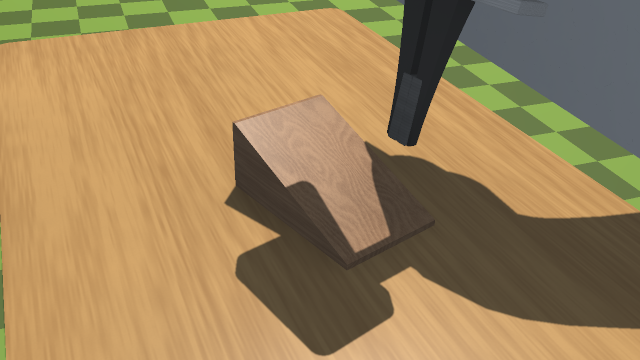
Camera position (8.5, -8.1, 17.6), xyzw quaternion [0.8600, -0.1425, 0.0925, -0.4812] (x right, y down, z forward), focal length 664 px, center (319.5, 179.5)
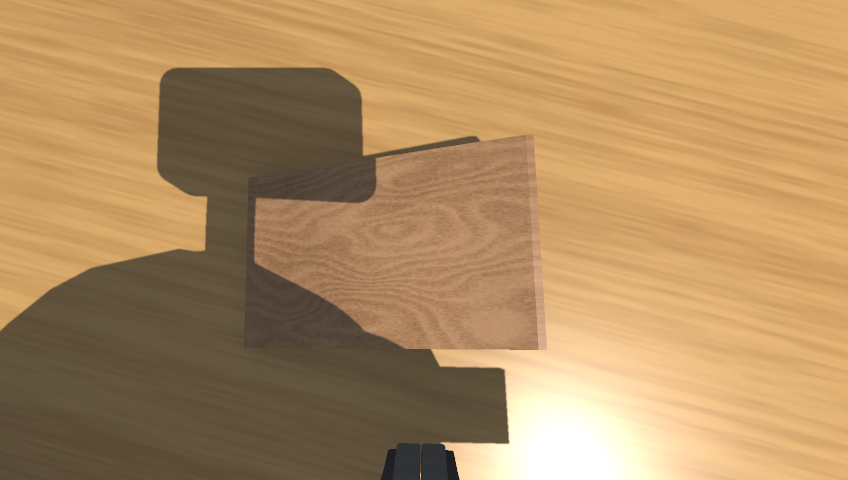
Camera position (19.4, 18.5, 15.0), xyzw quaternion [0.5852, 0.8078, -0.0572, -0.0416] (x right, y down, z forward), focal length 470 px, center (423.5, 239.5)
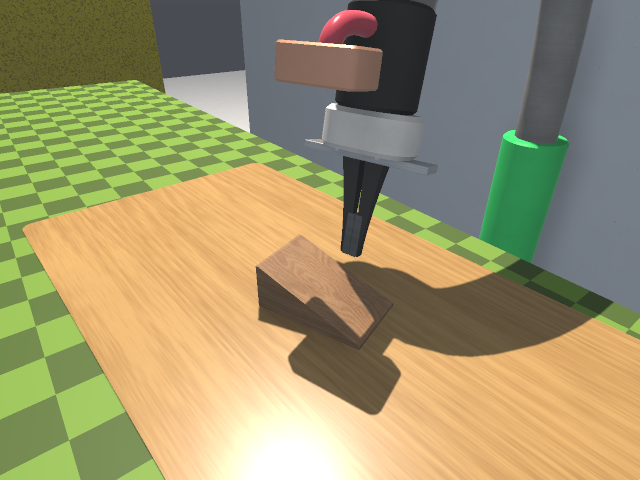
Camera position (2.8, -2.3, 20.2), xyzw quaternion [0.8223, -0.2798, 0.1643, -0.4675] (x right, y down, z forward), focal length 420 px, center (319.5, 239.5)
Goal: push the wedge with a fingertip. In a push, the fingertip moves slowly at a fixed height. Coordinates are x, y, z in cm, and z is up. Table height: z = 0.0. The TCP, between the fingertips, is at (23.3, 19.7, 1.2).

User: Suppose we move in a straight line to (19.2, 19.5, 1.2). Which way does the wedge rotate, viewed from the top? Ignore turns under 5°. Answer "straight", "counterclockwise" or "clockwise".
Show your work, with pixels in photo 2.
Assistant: The push goes from (420, 456) to (459, 314).
In photo 2, it goes mostly up.
The center of mass is at (418, 252).
The push's line passes right of the center of mass.
Pushing up, right of the center of mass, turns it counterclockwise.
Answer: counterclockwise

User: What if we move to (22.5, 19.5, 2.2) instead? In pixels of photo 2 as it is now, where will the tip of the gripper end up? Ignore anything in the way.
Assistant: (425, 434)
